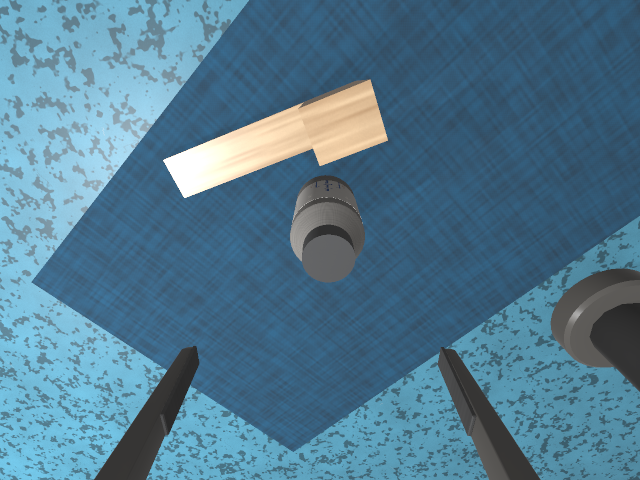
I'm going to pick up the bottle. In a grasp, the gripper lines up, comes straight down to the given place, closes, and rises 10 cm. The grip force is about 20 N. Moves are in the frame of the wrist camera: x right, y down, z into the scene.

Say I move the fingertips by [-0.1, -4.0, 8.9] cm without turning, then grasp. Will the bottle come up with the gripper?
Yes.

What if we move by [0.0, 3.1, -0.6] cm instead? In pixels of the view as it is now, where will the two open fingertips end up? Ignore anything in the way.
[191, 463] and [445, 464]

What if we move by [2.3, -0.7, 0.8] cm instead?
[272, 325] and [496, 326]
